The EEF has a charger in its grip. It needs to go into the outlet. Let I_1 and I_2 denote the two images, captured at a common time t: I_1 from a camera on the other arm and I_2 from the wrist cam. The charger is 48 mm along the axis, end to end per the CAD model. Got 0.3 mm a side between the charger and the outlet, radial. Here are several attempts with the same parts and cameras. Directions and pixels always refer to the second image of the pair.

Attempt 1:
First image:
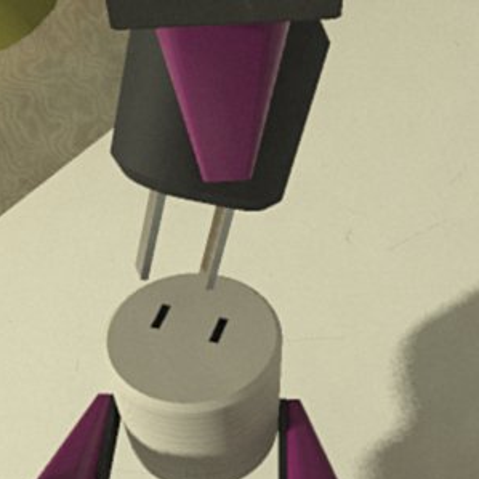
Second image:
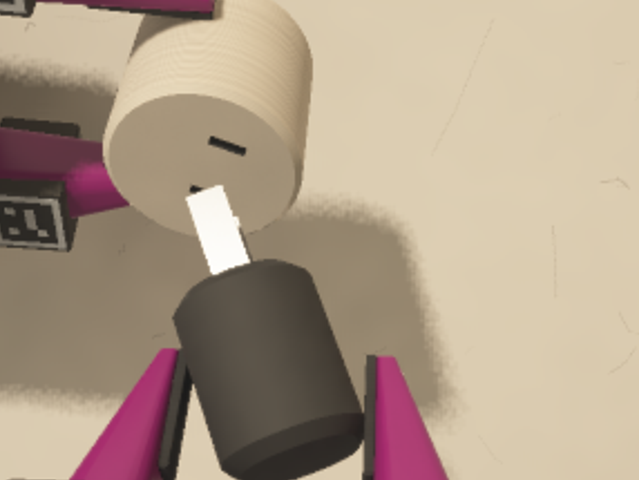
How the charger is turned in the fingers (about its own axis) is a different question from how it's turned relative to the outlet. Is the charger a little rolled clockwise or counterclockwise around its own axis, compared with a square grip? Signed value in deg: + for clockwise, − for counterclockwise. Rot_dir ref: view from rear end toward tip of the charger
-5

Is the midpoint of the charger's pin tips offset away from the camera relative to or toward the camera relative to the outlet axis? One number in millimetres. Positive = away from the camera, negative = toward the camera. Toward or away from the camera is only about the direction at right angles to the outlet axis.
-2.1

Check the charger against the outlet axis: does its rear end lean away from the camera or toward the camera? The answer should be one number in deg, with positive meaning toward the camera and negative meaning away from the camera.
-14

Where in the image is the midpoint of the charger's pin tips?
x=212, y=207

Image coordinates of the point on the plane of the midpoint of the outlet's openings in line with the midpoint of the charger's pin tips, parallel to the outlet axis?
x=221, y=162

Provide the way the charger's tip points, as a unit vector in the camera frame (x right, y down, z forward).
[-0.34, -0.89, 0.29]

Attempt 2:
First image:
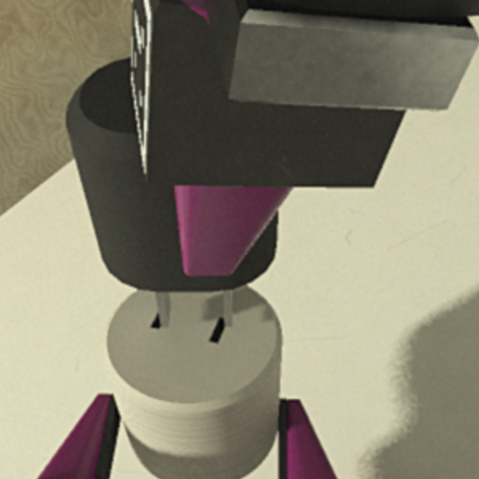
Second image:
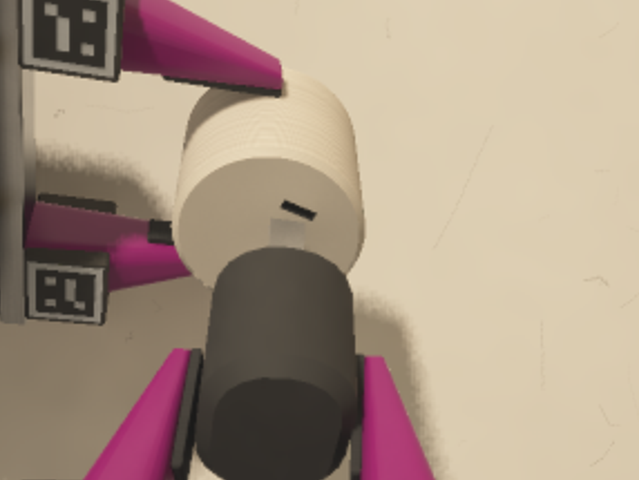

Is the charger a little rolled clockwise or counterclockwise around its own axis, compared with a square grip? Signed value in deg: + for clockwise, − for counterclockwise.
10

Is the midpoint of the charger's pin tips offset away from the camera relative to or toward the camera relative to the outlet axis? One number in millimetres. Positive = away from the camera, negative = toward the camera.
1.8

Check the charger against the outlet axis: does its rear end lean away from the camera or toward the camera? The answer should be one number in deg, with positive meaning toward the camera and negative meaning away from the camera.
0

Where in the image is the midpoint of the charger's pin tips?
x=282, y=249

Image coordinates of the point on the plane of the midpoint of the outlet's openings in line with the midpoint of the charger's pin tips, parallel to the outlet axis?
x=282, y=243

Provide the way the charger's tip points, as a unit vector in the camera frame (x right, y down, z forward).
[-0.03, -0.68, 0.74]

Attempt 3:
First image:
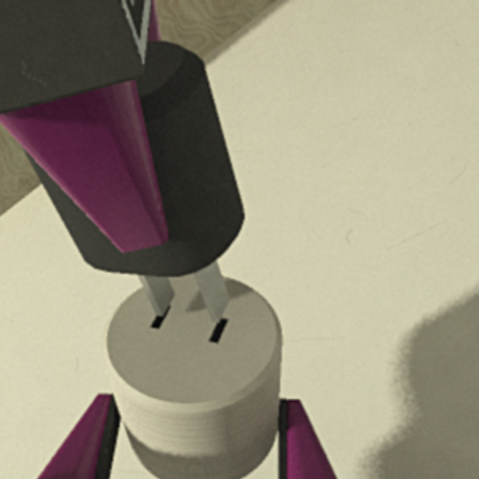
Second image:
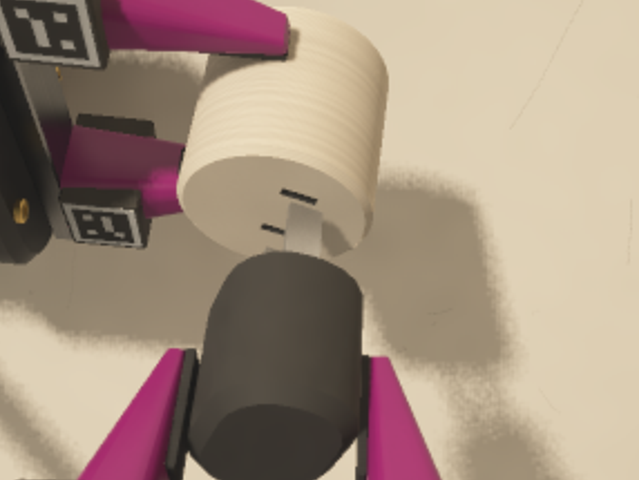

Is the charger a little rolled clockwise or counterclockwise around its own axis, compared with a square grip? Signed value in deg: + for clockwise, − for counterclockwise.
24

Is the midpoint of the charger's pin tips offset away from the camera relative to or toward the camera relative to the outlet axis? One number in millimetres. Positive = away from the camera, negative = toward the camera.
0.9

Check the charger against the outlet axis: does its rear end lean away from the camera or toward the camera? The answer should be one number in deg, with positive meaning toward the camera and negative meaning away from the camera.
12

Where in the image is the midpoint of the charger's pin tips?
x=292, y=231

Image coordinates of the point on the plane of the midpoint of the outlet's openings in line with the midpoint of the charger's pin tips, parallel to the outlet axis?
x=294, y=218

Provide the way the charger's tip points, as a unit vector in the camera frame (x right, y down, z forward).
[0.03, -0.79, 0.62]

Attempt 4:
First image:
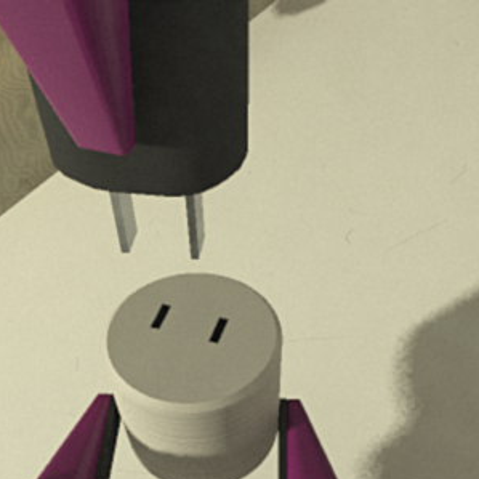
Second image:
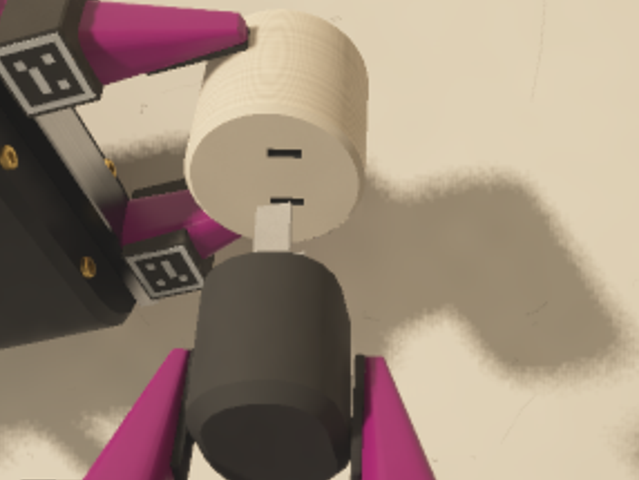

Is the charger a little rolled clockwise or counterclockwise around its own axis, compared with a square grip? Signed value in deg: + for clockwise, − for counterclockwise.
-10

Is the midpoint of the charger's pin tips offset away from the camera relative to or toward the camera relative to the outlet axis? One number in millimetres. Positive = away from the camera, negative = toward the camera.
-3.7

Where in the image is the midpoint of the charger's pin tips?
x=282, y=231

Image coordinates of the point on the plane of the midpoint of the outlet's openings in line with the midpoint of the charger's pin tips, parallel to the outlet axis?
x=290, y=164

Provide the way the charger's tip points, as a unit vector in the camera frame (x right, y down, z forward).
[-0.01, -0.79, 0.62]

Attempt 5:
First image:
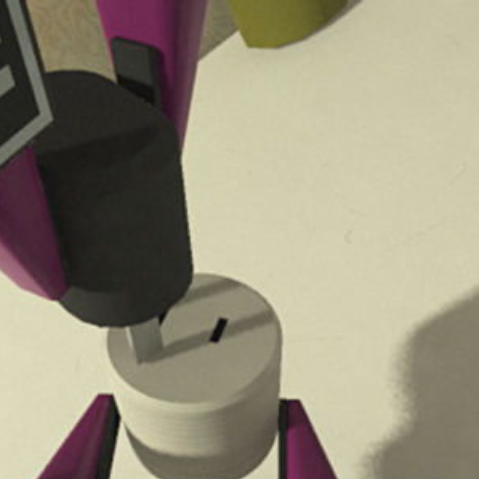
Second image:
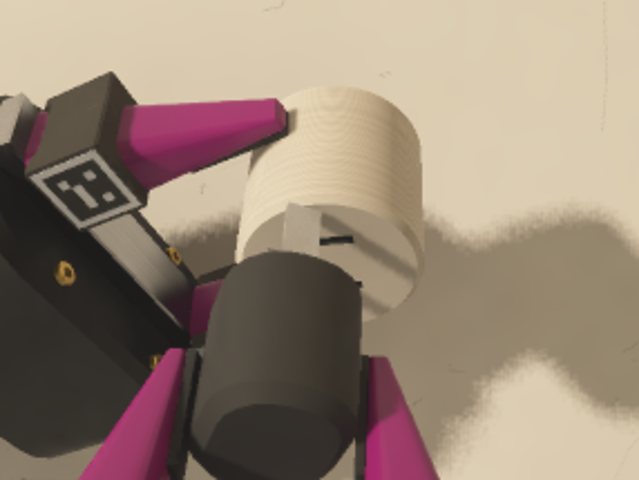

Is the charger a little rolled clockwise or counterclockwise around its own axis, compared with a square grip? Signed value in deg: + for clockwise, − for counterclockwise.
20

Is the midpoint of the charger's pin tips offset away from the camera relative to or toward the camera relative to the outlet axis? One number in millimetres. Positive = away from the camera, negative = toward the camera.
-8.0

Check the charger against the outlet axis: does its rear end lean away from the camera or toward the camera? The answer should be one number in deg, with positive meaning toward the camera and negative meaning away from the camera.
0

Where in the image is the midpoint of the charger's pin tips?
x=293, y=231

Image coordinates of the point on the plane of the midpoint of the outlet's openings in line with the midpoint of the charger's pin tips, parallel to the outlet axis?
x=293, y=229

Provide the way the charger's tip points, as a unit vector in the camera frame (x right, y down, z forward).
[0.03, -0.79, 0.62]

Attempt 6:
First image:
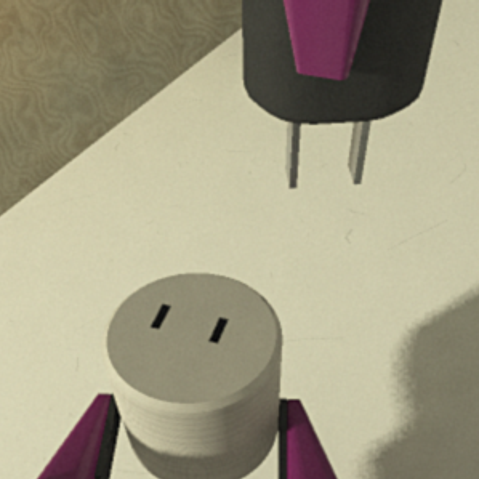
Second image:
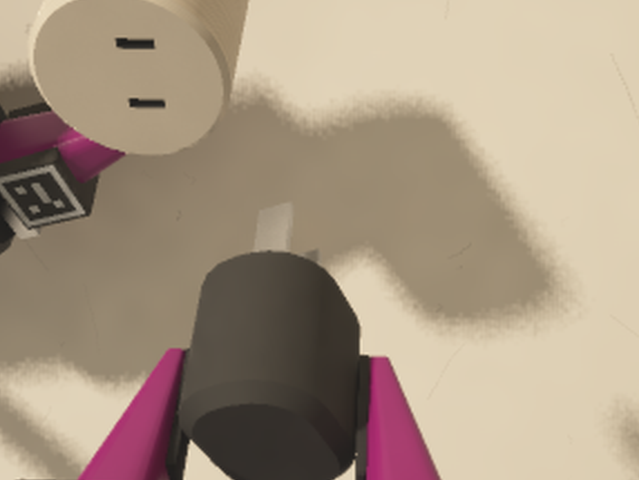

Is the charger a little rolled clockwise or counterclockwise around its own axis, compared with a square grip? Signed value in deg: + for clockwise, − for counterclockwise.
-23

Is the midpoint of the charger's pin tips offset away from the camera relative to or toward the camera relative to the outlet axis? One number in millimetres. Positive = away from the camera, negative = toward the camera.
11.9

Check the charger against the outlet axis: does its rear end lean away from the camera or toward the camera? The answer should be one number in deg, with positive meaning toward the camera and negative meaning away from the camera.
0

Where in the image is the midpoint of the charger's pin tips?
x=291, y=231

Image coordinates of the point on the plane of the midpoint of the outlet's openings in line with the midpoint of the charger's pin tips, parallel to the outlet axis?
x=298, y=163

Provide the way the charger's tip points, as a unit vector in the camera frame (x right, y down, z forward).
[0.04, -0.79, 0.62]
